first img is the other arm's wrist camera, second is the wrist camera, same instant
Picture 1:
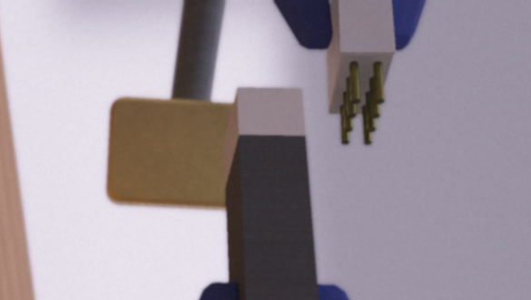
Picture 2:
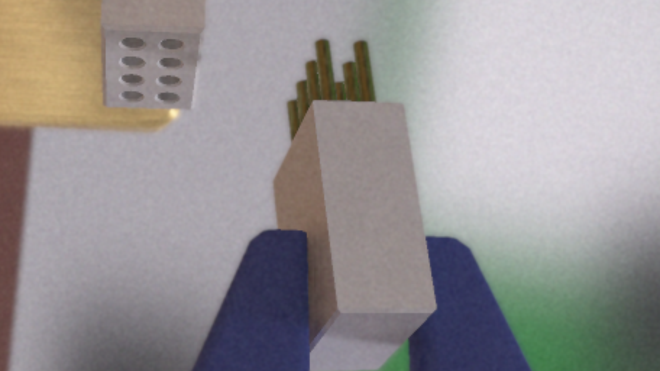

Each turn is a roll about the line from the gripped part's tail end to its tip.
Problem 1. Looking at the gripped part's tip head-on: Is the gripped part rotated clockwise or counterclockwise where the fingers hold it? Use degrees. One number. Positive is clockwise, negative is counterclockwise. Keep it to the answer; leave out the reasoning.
-6
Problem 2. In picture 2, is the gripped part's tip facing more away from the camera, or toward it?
away
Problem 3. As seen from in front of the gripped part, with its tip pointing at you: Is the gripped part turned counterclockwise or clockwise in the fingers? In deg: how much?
counterclockwise, 6°
